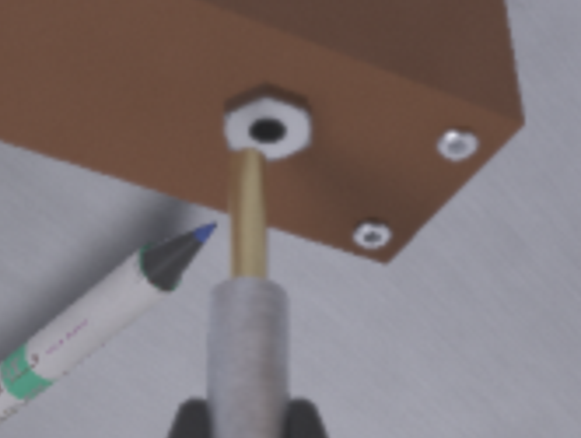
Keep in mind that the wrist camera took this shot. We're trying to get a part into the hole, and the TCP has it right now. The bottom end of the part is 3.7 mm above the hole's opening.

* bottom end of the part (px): [248, 154]
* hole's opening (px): [267, 130]
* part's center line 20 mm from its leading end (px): [248, 315]
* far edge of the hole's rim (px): [267, 143]
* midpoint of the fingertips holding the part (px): [247, 405]
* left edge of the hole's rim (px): [247, 130]
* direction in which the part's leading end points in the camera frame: [-0.01, -0.85, 0.53]
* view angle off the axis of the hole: 48 degrees
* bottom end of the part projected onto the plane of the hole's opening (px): [248, 128]

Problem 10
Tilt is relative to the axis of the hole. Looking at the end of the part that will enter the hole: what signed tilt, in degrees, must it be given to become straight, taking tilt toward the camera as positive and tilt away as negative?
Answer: -5°

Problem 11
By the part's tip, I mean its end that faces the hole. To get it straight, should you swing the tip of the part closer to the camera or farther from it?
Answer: farther

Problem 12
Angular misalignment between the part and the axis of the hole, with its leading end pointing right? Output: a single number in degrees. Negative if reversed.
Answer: 0
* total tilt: 5 degrees
